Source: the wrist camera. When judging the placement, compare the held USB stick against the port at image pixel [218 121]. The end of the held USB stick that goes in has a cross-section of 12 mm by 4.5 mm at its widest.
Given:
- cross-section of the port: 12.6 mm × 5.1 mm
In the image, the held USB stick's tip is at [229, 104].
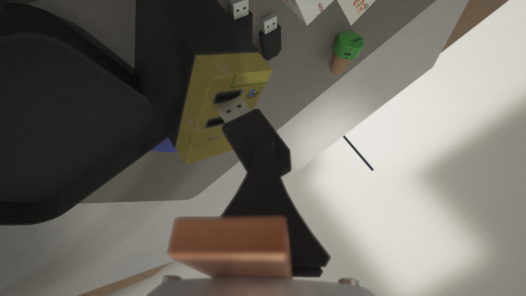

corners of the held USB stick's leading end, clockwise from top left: [216, 106], [239, 95], [241, 101], [218, 112]
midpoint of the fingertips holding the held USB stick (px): [267, 146]
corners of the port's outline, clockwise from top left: [208, 120], [230, 115], [227, 122], [206, 127]
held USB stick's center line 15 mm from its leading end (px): [244, 125]
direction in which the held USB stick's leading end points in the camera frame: [-0.50, -0.72, 0.48]
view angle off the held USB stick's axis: 49.2°
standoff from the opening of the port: 2.4 mm
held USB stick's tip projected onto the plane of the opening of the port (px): [226, 100]
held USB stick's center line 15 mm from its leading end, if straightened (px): [245, 127]
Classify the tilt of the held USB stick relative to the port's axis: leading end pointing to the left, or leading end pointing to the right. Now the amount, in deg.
0.8° right
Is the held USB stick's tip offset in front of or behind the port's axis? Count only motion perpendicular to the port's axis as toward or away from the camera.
in front
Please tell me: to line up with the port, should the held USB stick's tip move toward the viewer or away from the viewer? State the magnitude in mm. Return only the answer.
11.8 mm away
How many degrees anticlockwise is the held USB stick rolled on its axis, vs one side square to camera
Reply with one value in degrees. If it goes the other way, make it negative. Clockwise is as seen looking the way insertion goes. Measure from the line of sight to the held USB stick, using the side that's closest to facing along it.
-13.0
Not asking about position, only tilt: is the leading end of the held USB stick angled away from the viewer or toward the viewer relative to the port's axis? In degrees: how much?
8.5° away
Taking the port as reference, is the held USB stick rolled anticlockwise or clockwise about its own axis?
anticlockwise
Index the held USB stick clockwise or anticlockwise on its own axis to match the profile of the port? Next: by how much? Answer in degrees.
26.0° clockwise
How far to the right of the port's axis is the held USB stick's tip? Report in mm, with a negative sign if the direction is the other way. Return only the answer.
8.9
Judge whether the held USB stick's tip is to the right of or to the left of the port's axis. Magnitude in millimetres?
8.9 mm right
